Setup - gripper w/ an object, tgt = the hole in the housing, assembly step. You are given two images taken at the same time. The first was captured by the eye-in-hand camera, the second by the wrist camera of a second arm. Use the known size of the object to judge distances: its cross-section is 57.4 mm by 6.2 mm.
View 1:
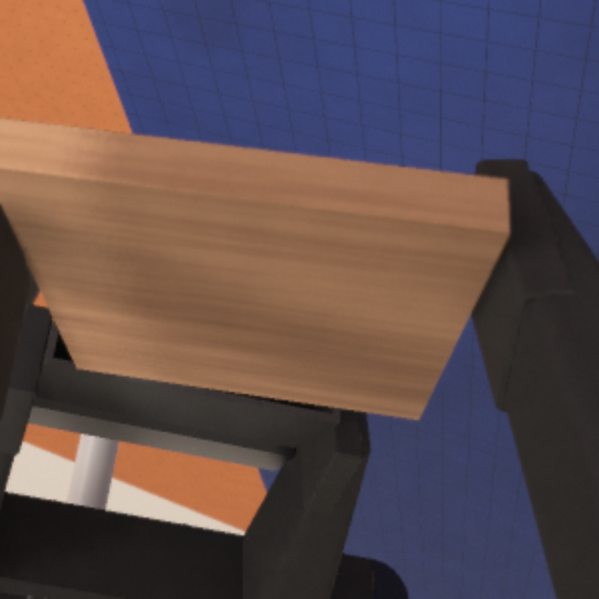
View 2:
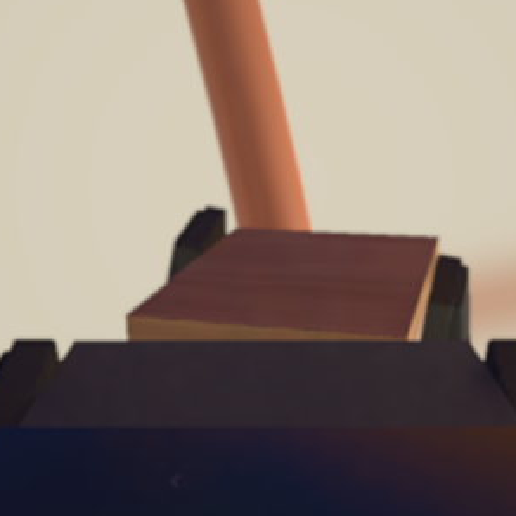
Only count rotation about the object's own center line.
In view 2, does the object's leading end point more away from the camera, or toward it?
toward
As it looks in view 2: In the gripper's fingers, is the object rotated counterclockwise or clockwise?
counterclockwise
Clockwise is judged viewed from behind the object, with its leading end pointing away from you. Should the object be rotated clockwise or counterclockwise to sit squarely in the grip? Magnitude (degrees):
counterclockwise, 9°
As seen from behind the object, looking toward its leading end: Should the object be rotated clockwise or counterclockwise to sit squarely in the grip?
counterclockwise
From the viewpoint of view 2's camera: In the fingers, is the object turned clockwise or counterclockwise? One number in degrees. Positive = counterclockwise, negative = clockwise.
9
